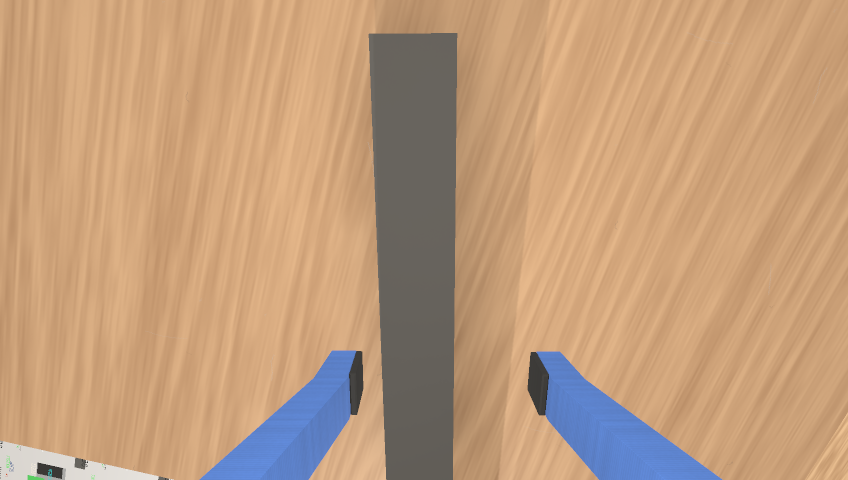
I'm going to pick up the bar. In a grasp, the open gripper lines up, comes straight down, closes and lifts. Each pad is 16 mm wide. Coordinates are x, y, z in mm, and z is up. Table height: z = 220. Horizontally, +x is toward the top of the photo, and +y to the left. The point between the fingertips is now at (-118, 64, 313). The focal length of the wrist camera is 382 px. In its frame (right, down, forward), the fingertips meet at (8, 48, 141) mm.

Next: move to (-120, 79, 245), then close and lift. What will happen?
It's held firmly, and lifts cleanly.
